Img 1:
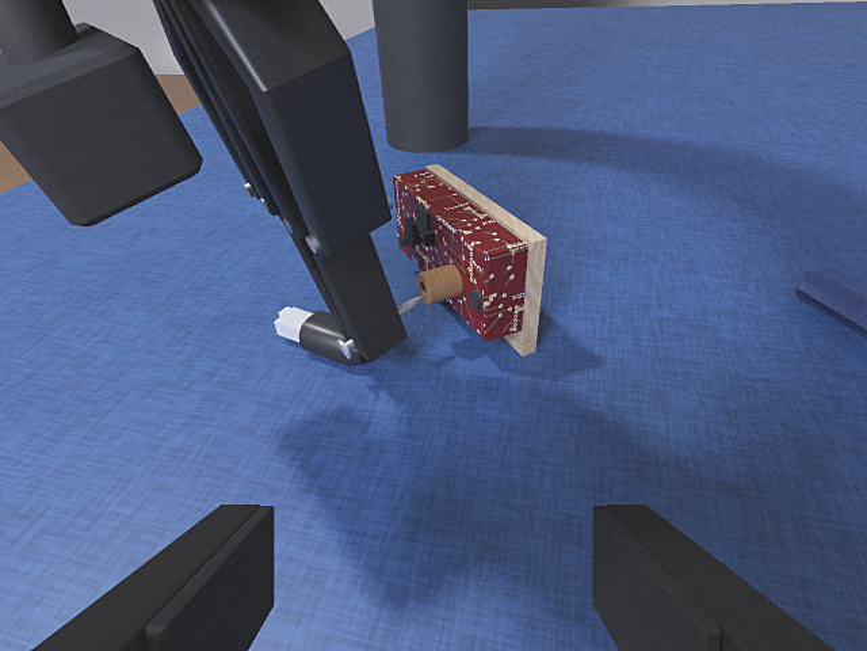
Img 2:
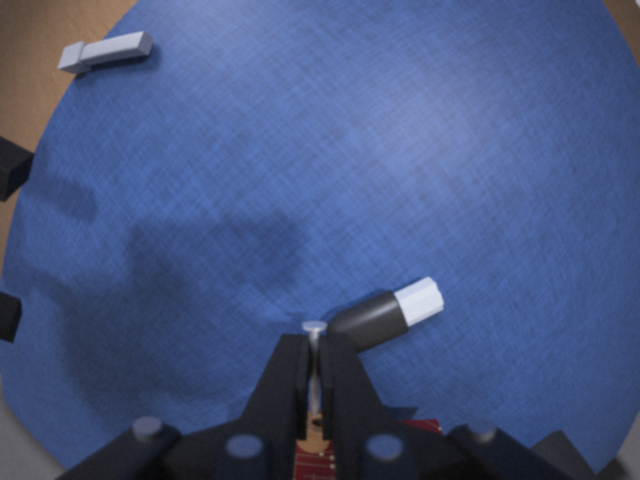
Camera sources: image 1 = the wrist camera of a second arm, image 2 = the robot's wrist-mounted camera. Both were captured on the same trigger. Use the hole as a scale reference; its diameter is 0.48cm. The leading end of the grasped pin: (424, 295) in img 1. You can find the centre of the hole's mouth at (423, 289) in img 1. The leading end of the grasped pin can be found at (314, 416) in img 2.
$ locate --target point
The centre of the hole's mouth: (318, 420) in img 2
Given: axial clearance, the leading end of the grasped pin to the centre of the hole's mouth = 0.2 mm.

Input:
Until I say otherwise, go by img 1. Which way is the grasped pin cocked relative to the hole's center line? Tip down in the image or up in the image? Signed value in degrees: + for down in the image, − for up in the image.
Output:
-16

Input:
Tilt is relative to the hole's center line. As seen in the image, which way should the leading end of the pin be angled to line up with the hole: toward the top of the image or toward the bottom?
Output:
bottom
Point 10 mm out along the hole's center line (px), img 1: (398, 296)
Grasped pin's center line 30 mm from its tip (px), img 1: (358, 339)
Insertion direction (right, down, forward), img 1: [0.90, -0.29, 0.32]
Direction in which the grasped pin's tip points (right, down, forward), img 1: [0.78, -0.54, 0.30]
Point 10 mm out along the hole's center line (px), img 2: (324, 402)
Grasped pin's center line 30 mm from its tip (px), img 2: (314, 342)
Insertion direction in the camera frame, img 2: [-0.17, 0.96, 0.22]
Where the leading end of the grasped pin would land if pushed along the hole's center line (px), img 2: (314, 416)
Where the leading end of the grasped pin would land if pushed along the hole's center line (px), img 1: (425, 295)

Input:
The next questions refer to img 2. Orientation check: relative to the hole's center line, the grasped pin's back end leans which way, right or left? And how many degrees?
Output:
Left, 12°

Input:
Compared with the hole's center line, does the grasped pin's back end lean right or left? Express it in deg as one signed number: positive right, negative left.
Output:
-12
